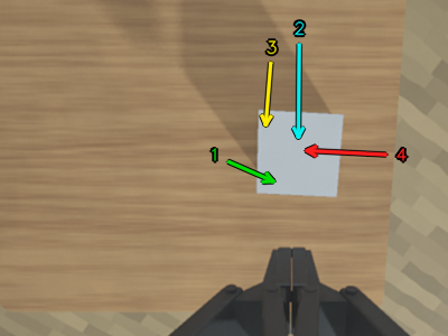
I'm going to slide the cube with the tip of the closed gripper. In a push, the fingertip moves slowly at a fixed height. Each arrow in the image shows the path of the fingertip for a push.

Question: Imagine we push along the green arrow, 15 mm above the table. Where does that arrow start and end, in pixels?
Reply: From (228, 161) to (273, 181)

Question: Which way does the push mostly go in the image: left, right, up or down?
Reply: right

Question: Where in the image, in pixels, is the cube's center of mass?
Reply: (298, 151)

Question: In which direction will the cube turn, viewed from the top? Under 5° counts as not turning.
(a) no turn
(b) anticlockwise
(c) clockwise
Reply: b
